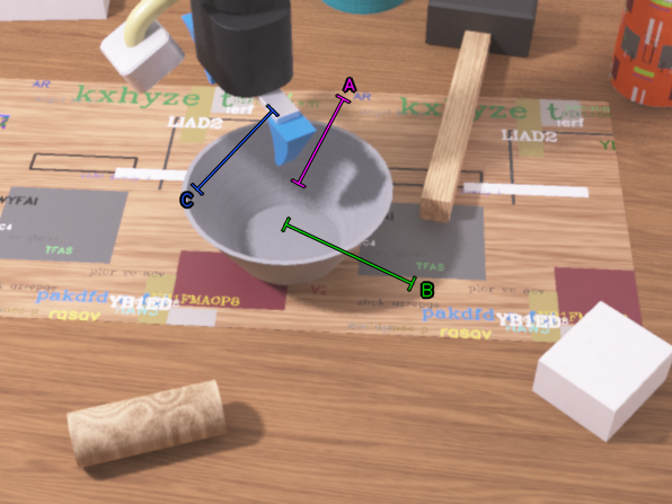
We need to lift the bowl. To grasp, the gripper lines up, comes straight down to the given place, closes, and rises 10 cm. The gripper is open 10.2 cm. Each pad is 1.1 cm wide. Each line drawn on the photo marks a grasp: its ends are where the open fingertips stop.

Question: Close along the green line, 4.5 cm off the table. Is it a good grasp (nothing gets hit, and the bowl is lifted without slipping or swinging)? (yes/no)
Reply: no
